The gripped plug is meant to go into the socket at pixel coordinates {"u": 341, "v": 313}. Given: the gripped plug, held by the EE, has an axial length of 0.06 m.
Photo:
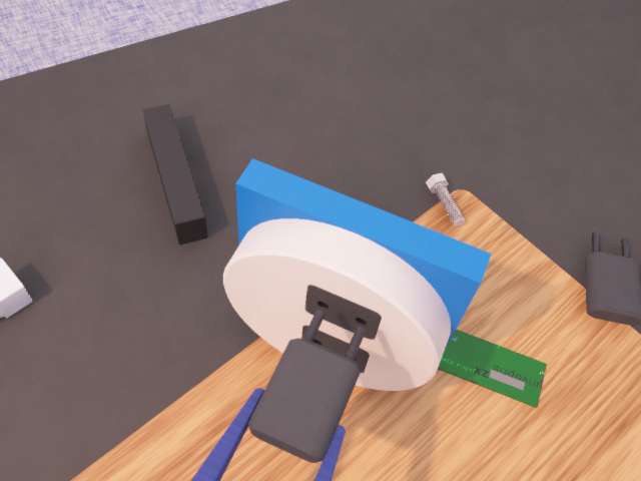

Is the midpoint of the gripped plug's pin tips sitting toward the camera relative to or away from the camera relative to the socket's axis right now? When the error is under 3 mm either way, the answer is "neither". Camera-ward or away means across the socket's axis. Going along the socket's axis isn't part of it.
toward
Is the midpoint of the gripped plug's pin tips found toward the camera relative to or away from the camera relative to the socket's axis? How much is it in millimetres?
toward, 14.6 mm
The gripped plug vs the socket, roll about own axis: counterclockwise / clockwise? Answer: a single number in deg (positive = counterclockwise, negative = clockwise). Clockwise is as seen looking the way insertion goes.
0.0
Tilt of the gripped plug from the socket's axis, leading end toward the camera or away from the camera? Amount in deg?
away, 0.3°
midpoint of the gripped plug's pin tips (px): (341, 319)
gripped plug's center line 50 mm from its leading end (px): (293, 423)
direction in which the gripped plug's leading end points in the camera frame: [0.39, -0.75, 0.54]
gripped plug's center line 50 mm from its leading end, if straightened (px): (292, 423)
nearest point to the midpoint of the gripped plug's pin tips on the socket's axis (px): (332, 331)
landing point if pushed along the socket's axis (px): (350, 300)
